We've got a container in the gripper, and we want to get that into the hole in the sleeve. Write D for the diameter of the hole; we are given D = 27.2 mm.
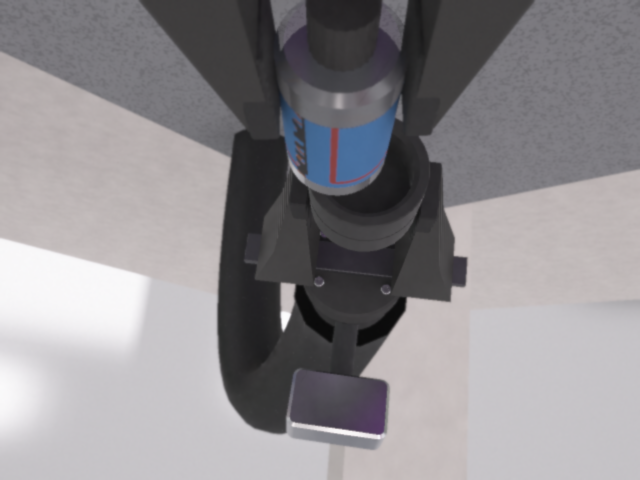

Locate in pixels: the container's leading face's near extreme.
(333, 190)

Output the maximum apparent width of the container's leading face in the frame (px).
82 px

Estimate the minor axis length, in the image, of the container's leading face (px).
75 px

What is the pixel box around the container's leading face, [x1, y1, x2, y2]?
[295, 115, 377, 190]

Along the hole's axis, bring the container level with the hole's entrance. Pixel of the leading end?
(336, 171)

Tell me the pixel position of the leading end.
(336, 152)

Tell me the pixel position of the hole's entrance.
(368, 167)

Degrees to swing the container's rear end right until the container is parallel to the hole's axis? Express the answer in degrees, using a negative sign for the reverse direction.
-1

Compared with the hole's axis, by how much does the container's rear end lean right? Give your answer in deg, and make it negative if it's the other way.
1

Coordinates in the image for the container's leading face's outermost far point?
(339, 115)

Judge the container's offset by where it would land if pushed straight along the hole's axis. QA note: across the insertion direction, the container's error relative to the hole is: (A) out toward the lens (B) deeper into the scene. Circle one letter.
A

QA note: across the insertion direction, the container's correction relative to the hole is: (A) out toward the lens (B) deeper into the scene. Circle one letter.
B

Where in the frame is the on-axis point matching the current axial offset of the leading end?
(370, 147)

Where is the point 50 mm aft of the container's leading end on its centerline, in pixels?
(342, 40)

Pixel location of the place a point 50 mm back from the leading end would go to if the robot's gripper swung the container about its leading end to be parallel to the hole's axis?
(336, 46)

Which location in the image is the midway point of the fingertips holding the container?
(340, 97)

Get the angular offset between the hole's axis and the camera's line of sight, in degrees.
22°

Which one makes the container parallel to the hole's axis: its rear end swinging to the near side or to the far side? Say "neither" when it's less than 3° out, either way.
neither
